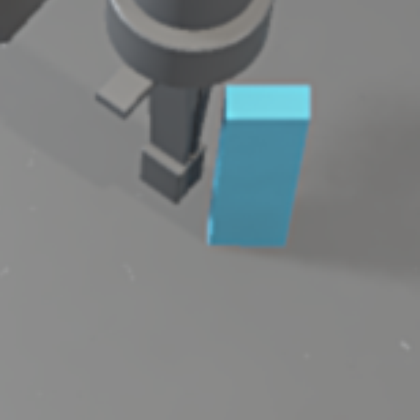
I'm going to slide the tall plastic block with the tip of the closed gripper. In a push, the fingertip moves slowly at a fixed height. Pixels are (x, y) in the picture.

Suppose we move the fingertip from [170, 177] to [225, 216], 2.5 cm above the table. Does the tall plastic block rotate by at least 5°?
Yes
